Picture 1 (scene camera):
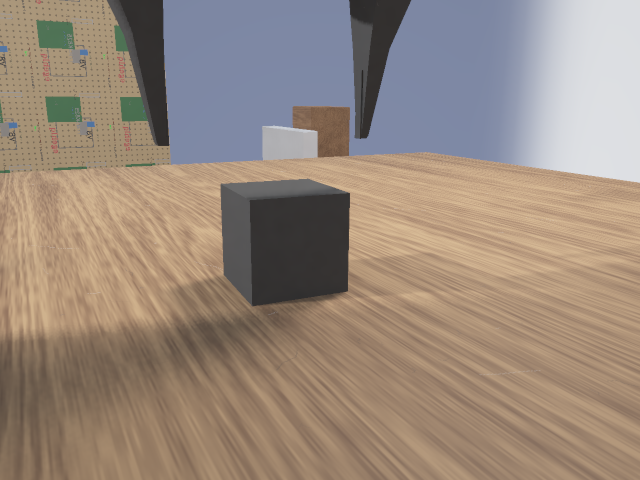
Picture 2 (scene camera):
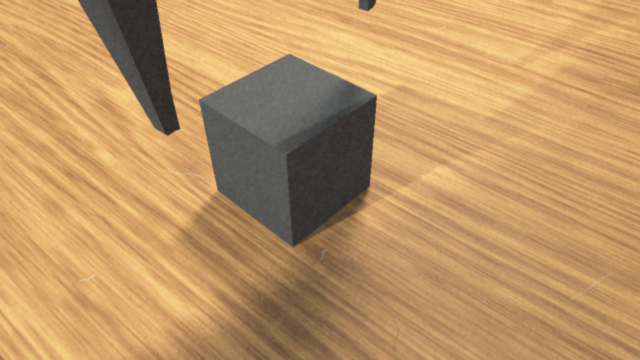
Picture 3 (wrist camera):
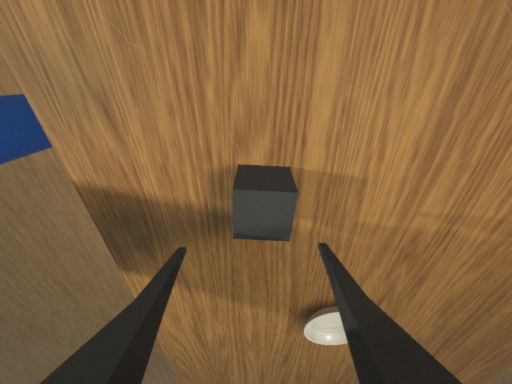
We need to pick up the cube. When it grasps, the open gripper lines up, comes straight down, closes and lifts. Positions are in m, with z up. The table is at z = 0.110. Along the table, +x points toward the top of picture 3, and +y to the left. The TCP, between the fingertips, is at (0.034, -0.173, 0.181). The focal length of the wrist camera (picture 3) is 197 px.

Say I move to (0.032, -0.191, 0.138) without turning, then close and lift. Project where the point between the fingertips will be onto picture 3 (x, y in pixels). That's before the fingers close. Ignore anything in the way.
(272, 212)

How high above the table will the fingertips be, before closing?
0.028 m

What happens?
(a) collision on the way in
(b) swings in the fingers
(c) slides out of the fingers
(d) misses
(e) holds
e

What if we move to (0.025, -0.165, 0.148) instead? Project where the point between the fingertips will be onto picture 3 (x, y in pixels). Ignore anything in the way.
(243, 226)

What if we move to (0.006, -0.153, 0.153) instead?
(229, 245)

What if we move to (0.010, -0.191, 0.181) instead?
(275, 269)

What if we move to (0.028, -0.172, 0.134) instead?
(252, 213)

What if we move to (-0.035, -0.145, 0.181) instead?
(220, 303)

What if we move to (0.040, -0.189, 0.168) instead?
(273, 228)

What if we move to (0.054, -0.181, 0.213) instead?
(264, 264)
